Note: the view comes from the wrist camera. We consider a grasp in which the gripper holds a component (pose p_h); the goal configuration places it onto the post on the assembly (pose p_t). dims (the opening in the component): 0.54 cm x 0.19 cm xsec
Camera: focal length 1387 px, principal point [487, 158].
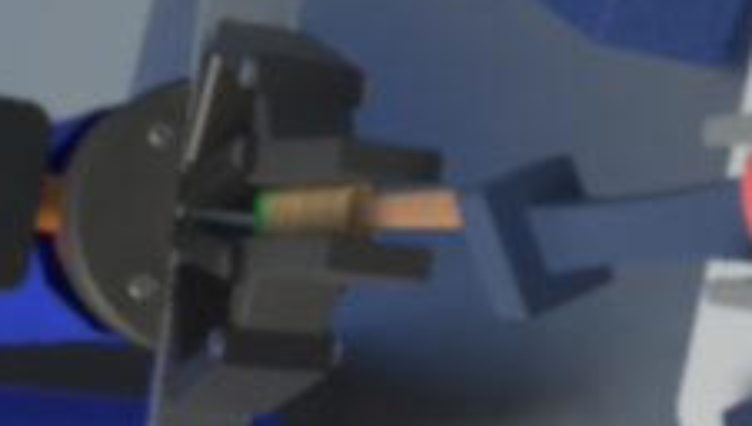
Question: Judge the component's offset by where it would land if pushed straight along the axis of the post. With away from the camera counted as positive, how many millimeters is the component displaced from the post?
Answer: -3.2 mm
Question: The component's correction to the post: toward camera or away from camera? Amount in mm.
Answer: Away from camera, 3.2 mm.
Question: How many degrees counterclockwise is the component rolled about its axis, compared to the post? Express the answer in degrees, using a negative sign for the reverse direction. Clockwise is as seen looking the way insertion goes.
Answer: 28
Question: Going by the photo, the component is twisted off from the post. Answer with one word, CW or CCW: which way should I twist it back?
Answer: CW
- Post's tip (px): [462, 206]
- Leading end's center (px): [516, 237]
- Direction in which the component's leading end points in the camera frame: [-0.41, 0.09, 0.91]
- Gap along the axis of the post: 23.8 mm
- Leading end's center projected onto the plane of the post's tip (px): [440, 237]
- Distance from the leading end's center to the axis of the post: 5.2 mm
